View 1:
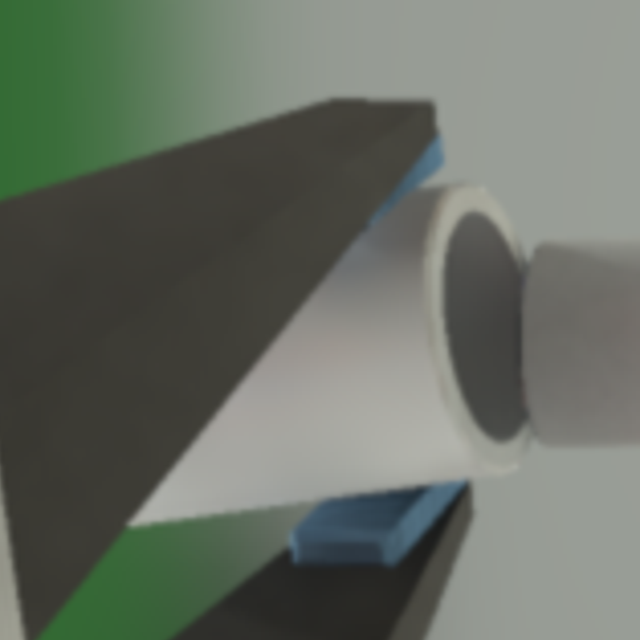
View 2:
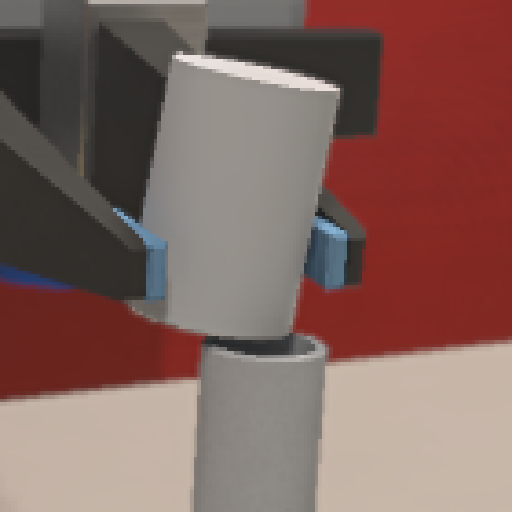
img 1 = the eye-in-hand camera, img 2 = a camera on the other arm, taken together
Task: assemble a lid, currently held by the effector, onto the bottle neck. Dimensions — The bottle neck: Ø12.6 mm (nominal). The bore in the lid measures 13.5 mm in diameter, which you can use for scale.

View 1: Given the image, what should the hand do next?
Tilt the lid's tail end 7° up in the image and 4° closer to the camera, pivoting on its leading end. Move the lid 1 mm down in the image and 7 mm farther from the camera. Then push it straight on.
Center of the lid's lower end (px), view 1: [490, 326]
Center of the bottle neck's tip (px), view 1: [546, 344]
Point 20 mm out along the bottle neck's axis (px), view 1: [214, 351]
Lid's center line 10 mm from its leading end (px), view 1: [322, 350]
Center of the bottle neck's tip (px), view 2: [264, 343]
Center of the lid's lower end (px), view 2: [207, 317]
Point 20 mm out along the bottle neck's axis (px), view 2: [277, 144]
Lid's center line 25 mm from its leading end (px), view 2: [256, 74]
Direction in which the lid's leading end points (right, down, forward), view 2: [-0.21, 0.95, 0.22]
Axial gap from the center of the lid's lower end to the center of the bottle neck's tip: 1 mm
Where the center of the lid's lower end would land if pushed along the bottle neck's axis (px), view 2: [207, 329]
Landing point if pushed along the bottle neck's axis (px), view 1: [511, 326]

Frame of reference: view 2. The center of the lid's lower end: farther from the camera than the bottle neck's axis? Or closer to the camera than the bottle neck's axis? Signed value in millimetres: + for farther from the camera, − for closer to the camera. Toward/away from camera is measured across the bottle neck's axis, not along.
+4

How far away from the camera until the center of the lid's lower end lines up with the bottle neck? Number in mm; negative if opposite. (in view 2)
-4
